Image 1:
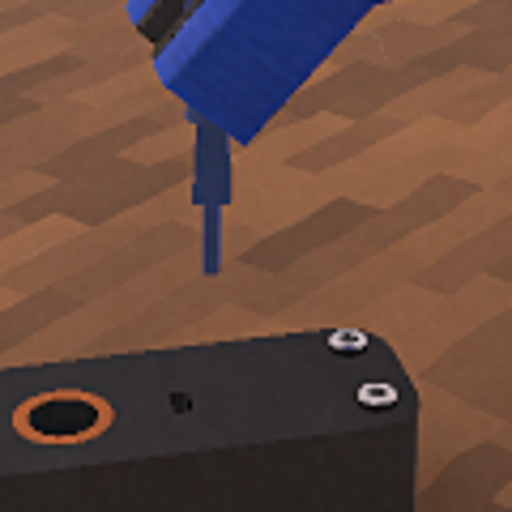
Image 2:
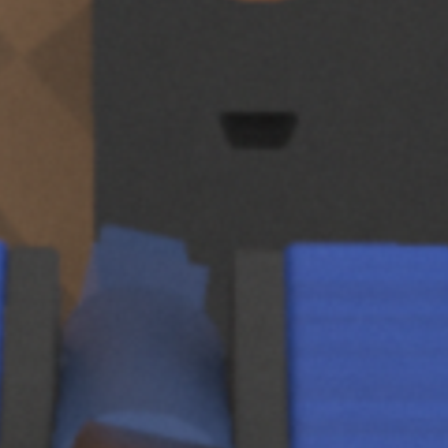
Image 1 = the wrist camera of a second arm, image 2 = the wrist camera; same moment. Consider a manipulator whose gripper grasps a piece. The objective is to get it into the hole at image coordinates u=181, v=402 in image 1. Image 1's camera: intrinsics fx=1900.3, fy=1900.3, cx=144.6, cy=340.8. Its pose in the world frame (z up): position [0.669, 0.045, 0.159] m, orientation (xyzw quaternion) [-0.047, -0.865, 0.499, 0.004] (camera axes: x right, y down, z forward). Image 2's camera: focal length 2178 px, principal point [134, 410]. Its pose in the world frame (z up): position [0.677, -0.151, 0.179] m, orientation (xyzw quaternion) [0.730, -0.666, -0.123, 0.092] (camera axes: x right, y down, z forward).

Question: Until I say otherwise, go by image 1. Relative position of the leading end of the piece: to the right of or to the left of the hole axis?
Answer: right
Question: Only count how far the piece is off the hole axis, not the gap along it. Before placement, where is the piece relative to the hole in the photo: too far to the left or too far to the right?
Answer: It's too far to the right.
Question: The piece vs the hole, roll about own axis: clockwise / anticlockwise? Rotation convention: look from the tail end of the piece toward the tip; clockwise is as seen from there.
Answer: clockwise
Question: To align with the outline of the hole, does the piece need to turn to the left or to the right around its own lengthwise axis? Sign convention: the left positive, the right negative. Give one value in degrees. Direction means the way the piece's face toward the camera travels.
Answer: -13
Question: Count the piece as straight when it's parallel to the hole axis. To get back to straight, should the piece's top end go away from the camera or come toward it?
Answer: Toward
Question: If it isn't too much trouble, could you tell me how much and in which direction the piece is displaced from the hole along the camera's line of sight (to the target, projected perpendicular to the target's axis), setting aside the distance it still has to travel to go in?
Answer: 6 mm toward the camera
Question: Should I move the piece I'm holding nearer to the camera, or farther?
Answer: I should move it farther.
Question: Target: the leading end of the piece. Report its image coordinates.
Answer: [212, 267]
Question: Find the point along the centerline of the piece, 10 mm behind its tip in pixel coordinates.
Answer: [212, 186]
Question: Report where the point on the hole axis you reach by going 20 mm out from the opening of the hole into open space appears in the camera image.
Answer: [176, 258]
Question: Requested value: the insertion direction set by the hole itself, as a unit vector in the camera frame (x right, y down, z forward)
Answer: [0.04, 0.86, 0.50]
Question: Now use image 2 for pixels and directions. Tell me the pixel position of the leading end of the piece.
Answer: [141, 248]
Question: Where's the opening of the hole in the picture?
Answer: [258, 130]
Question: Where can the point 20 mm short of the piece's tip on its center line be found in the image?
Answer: [142, 356]
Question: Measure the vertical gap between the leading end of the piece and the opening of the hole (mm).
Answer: 22
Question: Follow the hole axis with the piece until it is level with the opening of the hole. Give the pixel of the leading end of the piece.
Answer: [158, 174]
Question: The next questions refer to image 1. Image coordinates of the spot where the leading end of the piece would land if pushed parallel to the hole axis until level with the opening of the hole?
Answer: [216, 427]
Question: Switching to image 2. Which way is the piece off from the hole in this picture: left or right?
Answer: left
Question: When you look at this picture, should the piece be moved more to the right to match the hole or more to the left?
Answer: right
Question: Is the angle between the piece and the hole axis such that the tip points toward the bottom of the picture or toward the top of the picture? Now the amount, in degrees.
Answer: 2° up
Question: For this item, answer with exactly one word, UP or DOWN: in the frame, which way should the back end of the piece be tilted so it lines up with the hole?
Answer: UP
